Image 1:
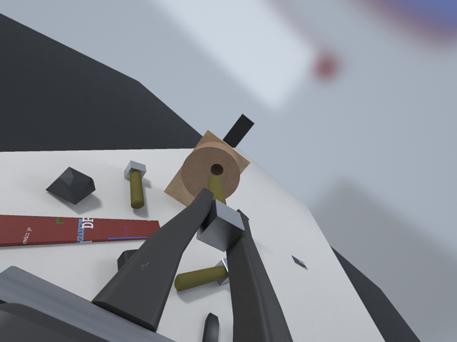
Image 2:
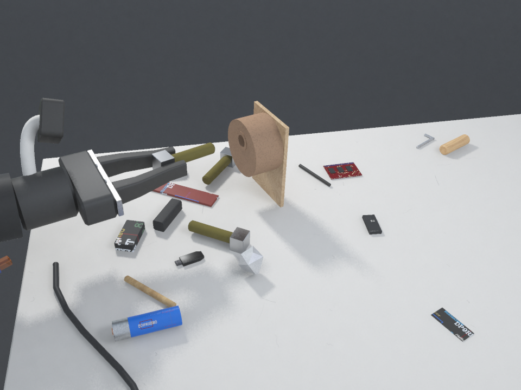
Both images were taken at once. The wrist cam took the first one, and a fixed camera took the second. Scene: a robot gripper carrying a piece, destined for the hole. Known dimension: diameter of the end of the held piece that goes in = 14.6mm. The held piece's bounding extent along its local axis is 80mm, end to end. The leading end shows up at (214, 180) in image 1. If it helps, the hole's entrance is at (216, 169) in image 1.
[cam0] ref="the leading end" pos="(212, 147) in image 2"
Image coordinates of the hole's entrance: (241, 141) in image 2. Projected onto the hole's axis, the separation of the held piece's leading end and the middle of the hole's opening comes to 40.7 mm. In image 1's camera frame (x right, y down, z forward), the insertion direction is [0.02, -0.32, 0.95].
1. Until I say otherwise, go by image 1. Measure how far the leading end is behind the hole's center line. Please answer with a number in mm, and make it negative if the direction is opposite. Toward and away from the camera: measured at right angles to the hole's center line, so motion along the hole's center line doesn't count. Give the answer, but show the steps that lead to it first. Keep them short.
Image 1: leading end at (214, 180), hole at (216, 169)
Image 2: leading end at (212, 147), hole at (241, 141)
Let g be the gap along the axis, d the offset away from image 1's camera, and s the offset to the right in image 1
s ≈ 0.6 mm
In image 1 it looks 11.7 mm out along the axis: 0.33 g + 0.94 d = 11.7
In image 2 it looks 36.7 mm out along the axis: 0.91 g + 0.09 d - 0.4 s = 36.7
Solving: g = 40.8 mm, d = -1.9 mm
Answer: -1.9
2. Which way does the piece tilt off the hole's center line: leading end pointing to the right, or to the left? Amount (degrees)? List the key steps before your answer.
Leading end at (214, 180)
50 mm back along its center line: (217, 207)
If it were straight, that would be at (208, 205)
The difference has a component of 10.0 px to the right
At about 1.28 px/mm, that's 10.0 / 1.28 = 7.8 mm
Its back end leans asin(7.8 / 50) = 9° that way, so its leading end points to the left
Answer: 9° left
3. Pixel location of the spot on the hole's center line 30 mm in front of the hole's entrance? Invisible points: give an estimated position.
(214, 178)
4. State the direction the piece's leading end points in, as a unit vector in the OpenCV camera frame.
[-0.13, -0.37, 0.92]
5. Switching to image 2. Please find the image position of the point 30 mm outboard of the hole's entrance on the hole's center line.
(220, 146)
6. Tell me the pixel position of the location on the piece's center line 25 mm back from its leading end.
(196, 153)
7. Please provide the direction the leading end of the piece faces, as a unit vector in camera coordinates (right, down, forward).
[0.78, -0.32, 0.54]
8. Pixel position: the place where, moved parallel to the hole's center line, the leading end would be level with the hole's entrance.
(241, 139)
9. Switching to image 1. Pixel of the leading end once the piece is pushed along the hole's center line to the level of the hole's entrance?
(217, 168)
